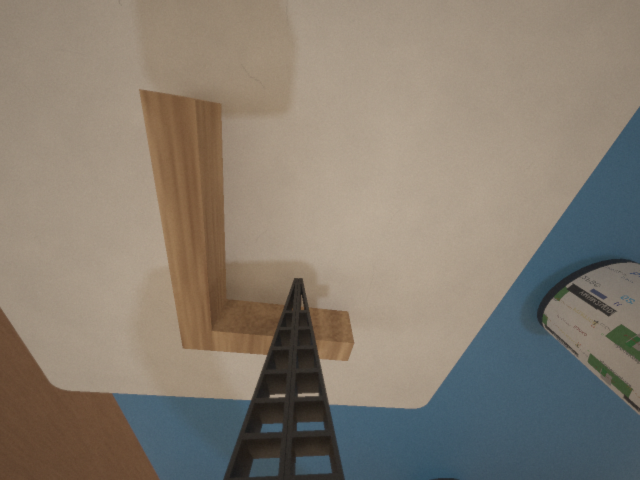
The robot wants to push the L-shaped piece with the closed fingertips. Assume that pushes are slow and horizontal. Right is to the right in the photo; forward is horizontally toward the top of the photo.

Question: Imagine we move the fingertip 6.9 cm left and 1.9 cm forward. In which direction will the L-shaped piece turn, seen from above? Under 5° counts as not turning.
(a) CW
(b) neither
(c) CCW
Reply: b

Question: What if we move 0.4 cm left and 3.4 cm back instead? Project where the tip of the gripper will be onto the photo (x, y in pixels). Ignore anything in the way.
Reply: (295, 320)
